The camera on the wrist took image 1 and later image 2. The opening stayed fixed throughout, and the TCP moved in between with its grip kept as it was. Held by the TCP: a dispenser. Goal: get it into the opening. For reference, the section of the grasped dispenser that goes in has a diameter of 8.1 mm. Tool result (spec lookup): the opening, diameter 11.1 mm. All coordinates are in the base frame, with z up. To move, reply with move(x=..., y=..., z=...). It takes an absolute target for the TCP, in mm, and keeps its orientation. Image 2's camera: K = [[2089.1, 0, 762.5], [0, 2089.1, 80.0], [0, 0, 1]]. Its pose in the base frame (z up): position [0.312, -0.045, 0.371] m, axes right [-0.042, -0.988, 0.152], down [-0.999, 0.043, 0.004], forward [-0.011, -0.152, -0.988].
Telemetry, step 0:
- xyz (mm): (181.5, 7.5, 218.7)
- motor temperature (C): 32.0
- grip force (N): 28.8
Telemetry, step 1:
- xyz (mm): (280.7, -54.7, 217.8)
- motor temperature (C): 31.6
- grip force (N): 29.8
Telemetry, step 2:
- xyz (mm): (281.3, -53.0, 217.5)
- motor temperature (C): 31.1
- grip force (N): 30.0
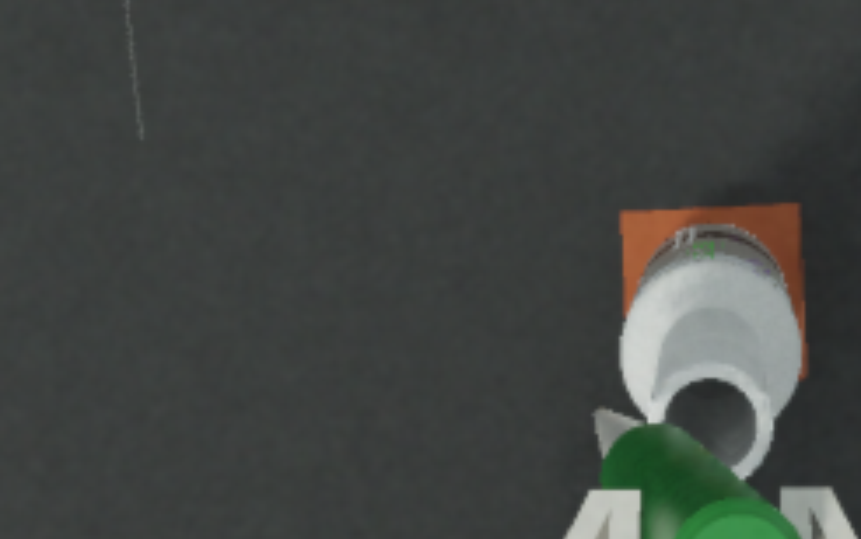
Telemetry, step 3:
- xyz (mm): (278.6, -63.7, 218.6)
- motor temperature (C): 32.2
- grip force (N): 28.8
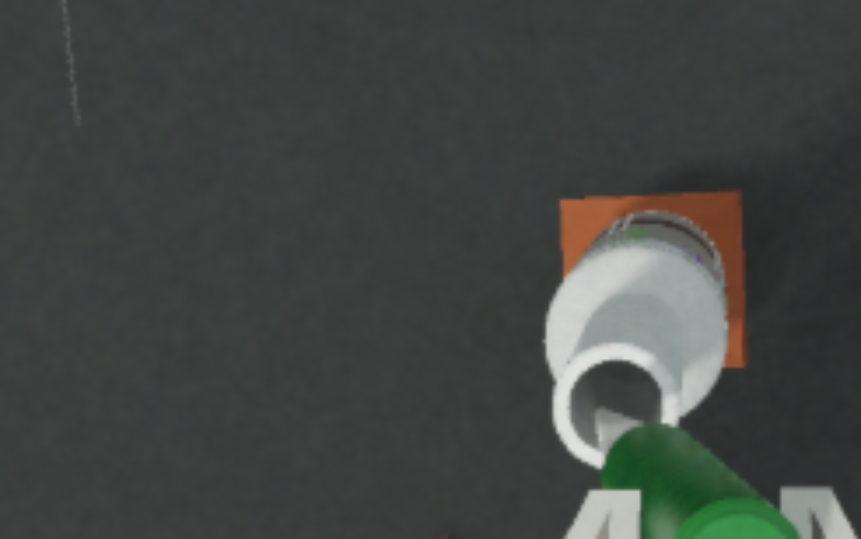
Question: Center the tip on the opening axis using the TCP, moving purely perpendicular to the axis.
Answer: move(x=279.3, y=-65.4, z=218.8)

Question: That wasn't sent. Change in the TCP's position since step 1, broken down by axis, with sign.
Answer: (-2.1, -9.0, 0.8)
